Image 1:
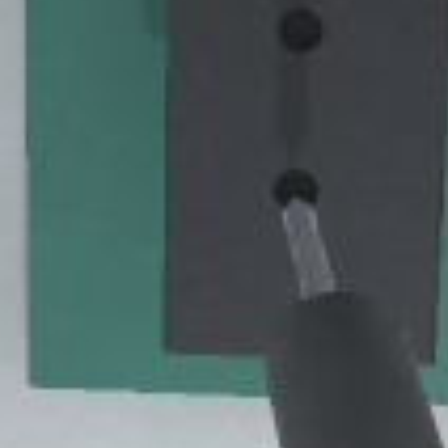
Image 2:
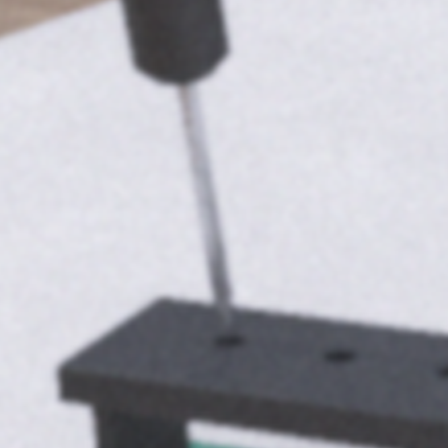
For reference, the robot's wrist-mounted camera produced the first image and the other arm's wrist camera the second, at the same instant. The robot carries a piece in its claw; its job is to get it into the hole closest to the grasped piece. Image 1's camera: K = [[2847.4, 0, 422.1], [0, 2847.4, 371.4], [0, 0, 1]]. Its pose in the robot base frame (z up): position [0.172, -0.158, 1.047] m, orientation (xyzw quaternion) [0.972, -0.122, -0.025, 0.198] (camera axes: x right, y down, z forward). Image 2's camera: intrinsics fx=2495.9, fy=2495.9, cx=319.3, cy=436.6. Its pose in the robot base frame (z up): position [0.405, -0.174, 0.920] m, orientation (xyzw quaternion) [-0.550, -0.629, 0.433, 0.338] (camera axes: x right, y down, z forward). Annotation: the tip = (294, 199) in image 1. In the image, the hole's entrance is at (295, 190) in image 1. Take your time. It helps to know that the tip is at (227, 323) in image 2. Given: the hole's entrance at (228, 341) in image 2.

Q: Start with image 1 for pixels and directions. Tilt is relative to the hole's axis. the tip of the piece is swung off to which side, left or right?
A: left

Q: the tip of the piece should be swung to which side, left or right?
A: right
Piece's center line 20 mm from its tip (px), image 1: (318, 291)
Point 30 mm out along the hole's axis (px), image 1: (279, 321)
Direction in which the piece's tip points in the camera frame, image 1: [-0.14, -0.42, 0.90]
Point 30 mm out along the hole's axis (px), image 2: (211, 90)
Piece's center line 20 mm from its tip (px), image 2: (200, 166)
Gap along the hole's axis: 2 mm
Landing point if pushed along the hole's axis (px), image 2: (229, 341)
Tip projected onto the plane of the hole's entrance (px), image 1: (295, 190)
